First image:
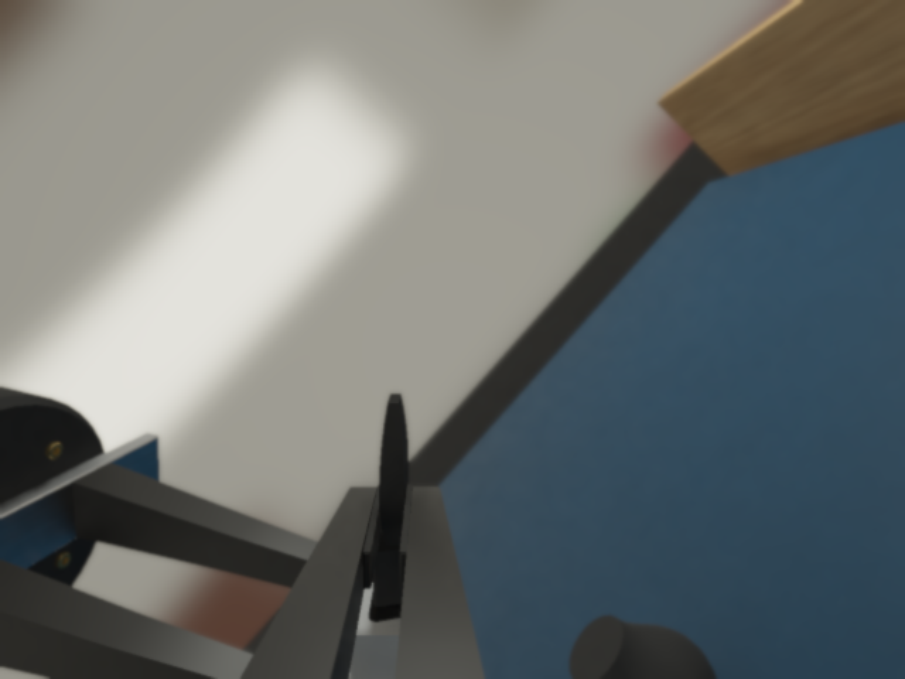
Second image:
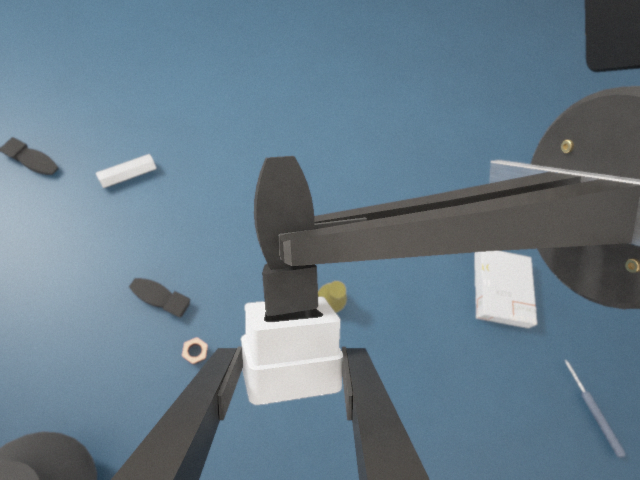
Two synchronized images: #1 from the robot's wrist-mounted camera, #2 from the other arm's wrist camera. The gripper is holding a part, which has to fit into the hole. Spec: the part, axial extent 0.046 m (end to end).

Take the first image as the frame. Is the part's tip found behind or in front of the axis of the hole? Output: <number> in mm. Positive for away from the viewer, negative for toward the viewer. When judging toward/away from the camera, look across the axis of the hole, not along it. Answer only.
0.4

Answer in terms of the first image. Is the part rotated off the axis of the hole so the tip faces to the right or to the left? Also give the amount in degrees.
1.4° left

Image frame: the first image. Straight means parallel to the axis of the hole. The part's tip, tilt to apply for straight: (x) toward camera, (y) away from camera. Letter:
y

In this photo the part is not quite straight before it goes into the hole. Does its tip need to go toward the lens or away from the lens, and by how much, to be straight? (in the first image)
Away from the lens, 3.8°

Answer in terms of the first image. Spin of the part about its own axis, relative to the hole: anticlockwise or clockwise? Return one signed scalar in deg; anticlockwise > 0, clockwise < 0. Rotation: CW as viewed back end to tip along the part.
0.0
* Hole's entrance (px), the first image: [395, 594]
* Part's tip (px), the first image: [395, 586]
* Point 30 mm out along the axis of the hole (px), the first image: [391, 478]
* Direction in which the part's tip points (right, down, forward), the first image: [-0.01, 0.98, 0.21]
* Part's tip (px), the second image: [290, 306]
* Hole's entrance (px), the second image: [291, 312]
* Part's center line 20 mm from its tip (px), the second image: [286, 245]
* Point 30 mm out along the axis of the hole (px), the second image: [292, 218]
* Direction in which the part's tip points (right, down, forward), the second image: [0.04, 0.95, 0.30]
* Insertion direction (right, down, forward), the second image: [-0.03, 0.96, 0.29]
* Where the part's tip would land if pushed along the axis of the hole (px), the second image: [290, 312]
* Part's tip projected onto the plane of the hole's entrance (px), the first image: [395, 593]

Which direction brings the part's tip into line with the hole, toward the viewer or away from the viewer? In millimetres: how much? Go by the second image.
0.1 mm away
